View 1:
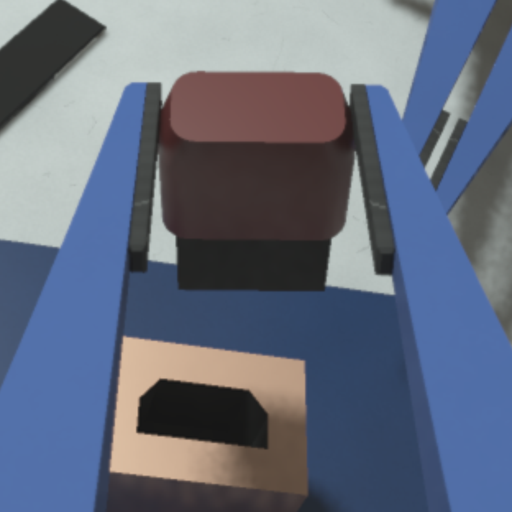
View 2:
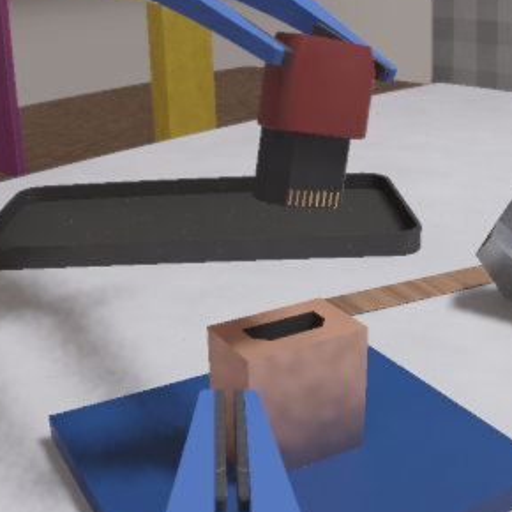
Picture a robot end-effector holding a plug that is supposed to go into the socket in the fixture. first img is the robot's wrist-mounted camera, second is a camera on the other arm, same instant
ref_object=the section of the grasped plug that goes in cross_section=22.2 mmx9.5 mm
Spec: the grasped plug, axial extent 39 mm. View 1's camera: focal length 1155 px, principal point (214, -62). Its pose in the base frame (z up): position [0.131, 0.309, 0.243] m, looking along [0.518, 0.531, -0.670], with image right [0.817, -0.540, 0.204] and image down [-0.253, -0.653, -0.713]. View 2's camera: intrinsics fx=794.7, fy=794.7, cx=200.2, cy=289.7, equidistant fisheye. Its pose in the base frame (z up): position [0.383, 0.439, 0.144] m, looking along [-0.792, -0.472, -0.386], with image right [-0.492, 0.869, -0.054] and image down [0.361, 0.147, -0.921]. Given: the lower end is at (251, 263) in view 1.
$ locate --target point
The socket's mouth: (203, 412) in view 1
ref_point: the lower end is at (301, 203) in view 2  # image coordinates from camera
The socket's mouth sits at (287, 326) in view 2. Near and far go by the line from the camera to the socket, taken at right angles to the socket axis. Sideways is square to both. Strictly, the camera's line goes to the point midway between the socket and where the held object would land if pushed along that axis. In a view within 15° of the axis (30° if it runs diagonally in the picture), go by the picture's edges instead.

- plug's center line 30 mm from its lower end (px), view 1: (255, 148)
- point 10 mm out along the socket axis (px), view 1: (215, 385)
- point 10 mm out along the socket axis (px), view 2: (286, 291)
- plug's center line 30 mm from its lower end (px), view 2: (319, 78)
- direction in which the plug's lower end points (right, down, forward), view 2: [-0.12, 0.95, 0.28]
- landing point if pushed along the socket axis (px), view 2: (302, 337)
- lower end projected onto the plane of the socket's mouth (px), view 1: (205, 370)
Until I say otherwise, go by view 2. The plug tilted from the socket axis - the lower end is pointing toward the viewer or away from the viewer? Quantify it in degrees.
toward, 8 deg
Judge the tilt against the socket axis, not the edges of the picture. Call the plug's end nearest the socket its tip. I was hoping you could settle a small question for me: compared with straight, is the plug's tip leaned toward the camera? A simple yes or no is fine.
Yes
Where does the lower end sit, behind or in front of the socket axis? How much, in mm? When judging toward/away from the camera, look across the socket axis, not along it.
in front, 6.4 mm
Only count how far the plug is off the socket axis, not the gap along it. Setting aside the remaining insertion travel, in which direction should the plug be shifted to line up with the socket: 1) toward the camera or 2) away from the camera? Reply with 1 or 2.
2
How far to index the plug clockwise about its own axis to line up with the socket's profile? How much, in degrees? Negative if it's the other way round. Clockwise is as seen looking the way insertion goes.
1
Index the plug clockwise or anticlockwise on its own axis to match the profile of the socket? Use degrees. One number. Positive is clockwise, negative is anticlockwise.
1
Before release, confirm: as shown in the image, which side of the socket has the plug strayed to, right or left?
Right
